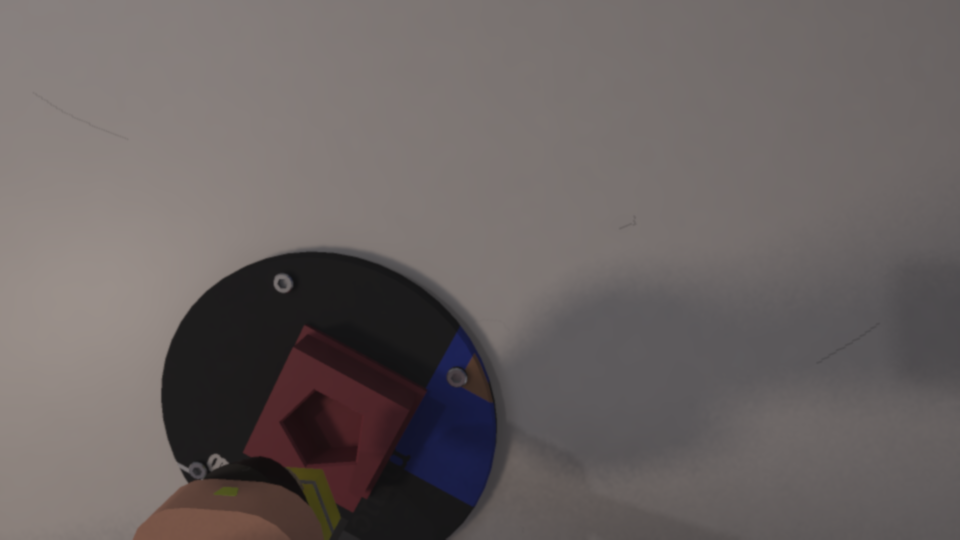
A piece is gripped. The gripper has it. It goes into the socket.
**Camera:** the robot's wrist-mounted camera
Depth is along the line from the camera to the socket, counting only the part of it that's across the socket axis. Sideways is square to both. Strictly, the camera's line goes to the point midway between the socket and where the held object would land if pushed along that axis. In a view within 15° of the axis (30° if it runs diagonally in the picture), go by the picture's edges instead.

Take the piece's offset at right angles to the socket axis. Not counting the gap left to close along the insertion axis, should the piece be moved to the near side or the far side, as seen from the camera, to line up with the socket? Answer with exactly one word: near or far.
near
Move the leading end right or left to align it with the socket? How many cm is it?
0.50 cm left
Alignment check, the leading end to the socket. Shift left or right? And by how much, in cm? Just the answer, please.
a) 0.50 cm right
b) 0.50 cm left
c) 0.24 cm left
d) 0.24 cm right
b
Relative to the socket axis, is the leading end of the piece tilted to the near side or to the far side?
Far side
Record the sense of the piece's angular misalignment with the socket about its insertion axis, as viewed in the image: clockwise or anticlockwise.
anticlockwise
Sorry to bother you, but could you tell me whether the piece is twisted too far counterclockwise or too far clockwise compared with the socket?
Counterclockwise
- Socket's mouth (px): (323, 432)
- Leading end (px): (299, 499)
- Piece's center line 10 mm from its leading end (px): (284, 522)
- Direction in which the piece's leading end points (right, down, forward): [0.11, -0.20, 0.97]
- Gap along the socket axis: 2.32 cm
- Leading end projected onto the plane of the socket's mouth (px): (330, 453)
